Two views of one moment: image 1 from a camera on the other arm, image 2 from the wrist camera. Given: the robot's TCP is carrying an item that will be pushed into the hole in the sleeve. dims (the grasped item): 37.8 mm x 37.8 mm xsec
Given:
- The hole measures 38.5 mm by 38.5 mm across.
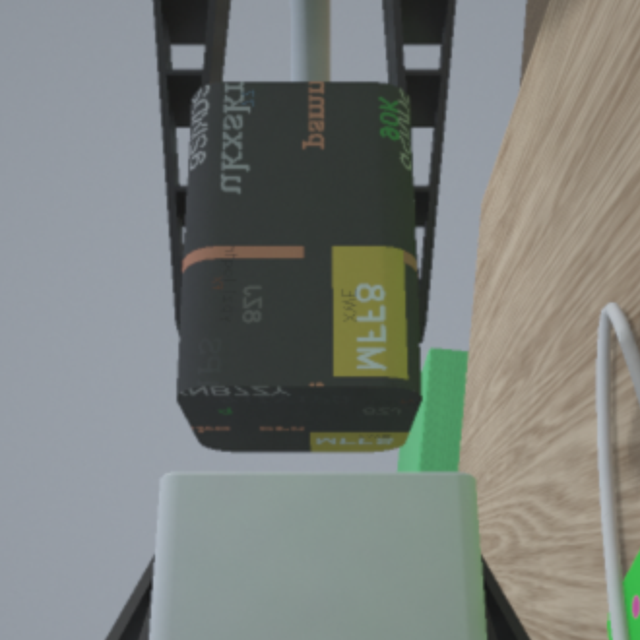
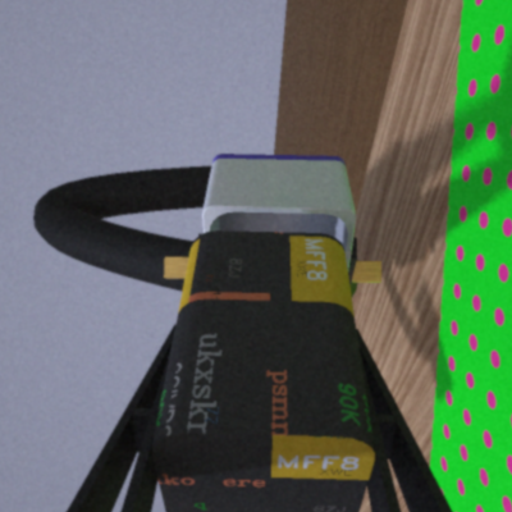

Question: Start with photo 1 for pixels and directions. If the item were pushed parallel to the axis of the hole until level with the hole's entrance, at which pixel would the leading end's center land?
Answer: [300, 518]
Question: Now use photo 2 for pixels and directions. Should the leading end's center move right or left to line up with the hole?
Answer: right
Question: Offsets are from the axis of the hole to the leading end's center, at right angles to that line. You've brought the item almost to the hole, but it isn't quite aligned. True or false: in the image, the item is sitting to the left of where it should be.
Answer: True
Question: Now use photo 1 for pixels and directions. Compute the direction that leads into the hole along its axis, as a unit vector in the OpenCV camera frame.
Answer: [0.00, 0.94, -0.34]
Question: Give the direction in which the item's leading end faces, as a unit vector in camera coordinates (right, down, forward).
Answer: [0.00, 0.96, -0.29]
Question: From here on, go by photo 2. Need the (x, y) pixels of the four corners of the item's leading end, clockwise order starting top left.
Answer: [188, 229], [348, 233], [332, 338], [199, 335]
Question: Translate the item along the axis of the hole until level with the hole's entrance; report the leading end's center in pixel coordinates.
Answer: [267, 251]
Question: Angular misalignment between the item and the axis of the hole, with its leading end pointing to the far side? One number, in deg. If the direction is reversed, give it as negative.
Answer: -3
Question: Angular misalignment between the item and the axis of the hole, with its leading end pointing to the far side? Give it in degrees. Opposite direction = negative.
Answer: -3
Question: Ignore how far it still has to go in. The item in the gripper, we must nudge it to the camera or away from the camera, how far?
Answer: Away from the camera, 6.3 mm.
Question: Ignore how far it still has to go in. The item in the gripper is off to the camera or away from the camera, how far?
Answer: To the camera, 6.3 mm.
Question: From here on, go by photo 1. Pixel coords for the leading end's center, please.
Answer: [300, 424]
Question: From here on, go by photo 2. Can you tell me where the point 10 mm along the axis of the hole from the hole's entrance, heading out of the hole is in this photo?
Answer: [277, 291]
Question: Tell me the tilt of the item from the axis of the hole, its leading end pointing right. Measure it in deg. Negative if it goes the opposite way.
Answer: 0
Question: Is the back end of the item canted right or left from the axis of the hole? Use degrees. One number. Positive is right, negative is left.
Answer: 0
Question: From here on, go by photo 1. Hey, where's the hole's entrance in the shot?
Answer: [318, 509]
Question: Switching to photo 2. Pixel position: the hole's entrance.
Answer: [277, 268]
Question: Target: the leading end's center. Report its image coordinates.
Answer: [266, 288]
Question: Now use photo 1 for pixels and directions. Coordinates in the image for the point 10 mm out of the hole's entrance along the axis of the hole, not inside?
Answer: [318, 447]
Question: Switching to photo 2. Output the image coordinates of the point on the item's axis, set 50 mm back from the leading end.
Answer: [262, 474]
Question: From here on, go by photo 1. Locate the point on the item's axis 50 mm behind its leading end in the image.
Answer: [302, 166]
